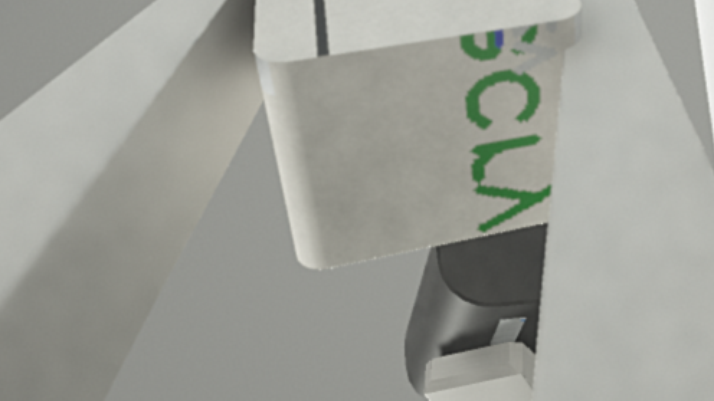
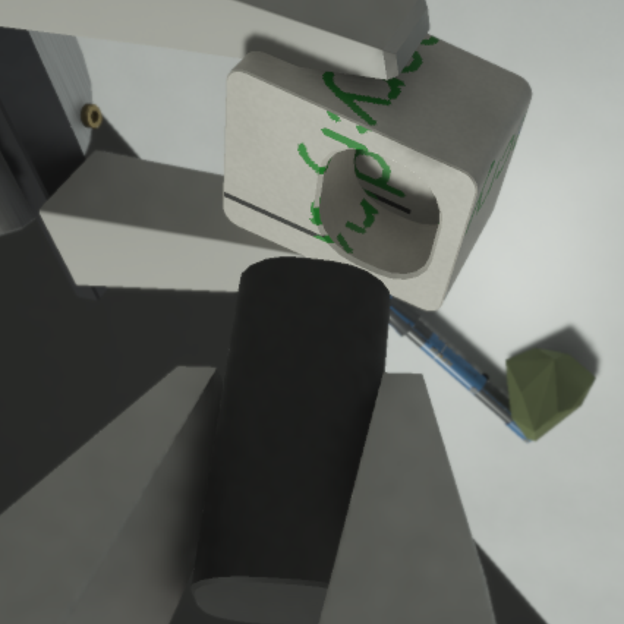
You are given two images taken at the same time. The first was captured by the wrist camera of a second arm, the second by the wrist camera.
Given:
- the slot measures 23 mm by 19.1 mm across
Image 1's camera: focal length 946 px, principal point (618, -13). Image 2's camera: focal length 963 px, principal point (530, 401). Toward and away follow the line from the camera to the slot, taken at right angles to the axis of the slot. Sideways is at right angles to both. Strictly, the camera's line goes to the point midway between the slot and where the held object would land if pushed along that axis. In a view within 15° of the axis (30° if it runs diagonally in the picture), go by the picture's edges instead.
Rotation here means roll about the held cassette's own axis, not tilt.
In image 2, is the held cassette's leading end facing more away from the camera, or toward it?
Away
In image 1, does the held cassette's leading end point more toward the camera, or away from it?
Toward
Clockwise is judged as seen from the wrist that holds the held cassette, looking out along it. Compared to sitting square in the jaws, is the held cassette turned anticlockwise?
No
